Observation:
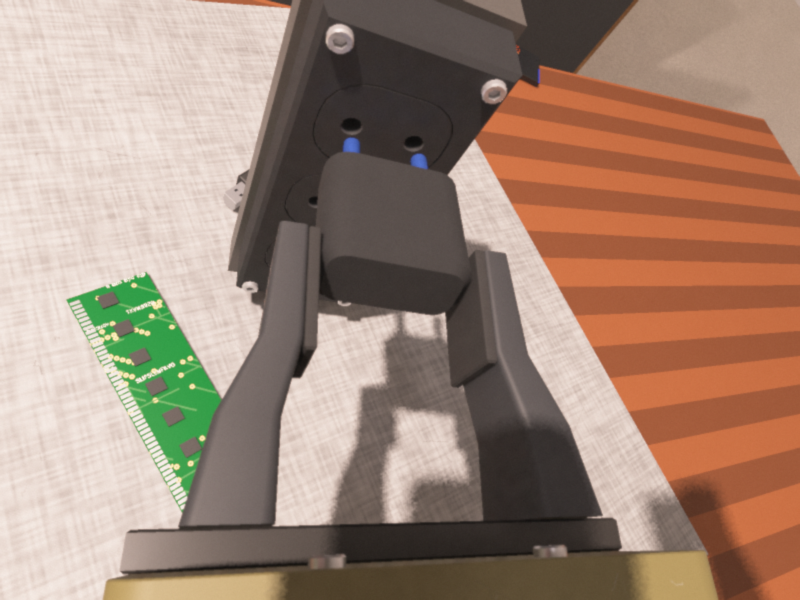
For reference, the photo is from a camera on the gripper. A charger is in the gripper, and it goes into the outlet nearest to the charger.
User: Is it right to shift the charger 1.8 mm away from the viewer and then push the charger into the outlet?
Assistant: Not yet. Swing the charger's rear end 12° away from the viewer, pivoting on its tip. Twist it 5° clockwise, as seen from its rear end. Then make that move, and slide it straight in.
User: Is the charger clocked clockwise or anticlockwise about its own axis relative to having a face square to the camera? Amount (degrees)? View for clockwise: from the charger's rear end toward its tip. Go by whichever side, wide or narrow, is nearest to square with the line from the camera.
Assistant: clockwise, 19°
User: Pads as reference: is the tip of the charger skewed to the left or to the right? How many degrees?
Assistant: right, 4°
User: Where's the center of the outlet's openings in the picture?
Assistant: (383, 135)
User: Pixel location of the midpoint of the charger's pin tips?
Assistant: (385, 151)
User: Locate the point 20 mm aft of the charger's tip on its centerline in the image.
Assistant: (388, 199)
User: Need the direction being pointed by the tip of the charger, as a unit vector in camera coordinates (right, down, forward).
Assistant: [-0.05, -0.78, 0.63]
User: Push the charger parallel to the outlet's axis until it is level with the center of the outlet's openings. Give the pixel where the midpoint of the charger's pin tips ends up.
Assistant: (384, 130)
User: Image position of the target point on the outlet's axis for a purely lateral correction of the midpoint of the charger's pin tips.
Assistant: (384, 156)
